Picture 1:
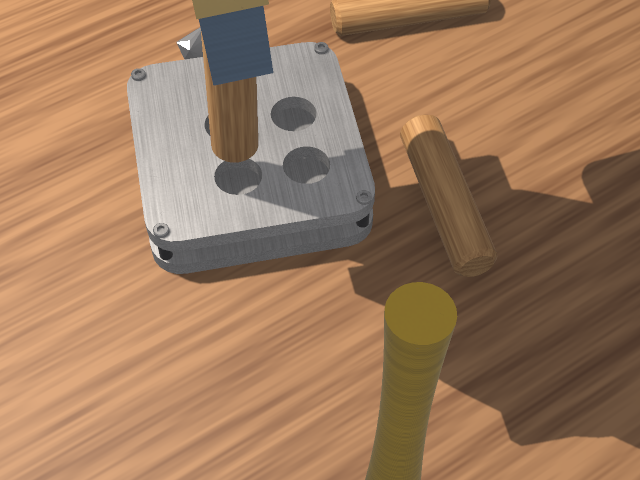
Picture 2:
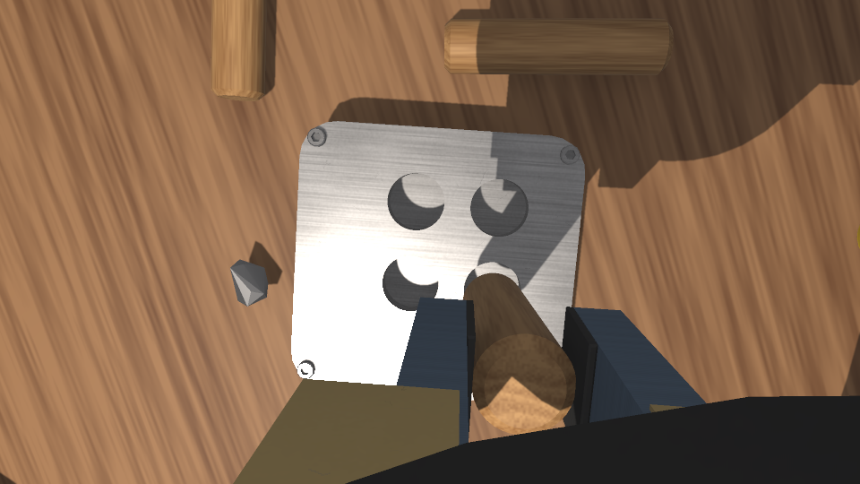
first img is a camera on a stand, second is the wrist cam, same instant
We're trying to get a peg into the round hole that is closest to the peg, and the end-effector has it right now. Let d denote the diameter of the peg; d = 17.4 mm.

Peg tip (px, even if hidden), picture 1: (235, 147)
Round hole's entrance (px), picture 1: (238, 175)
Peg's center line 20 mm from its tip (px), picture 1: (232, 111)
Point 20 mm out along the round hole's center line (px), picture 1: (234, 141)
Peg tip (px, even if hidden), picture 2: (492, 301)
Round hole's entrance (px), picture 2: (492, 290)
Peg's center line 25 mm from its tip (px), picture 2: (499, 321)
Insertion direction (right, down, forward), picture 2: [0.06, -0.11, 0.99]
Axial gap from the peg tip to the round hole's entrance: 15.8 mm
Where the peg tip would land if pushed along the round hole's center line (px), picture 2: (489, 290)
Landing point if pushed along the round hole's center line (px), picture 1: (237, 173)
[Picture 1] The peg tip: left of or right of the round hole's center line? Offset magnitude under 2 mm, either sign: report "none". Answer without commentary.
none
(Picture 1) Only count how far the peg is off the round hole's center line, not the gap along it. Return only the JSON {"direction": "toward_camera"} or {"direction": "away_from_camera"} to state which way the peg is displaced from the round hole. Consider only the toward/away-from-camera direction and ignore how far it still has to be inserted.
{"direction": "away_from_camera"}
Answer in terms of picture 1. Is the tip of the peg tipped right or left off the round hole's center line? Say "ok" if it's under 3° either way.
ok
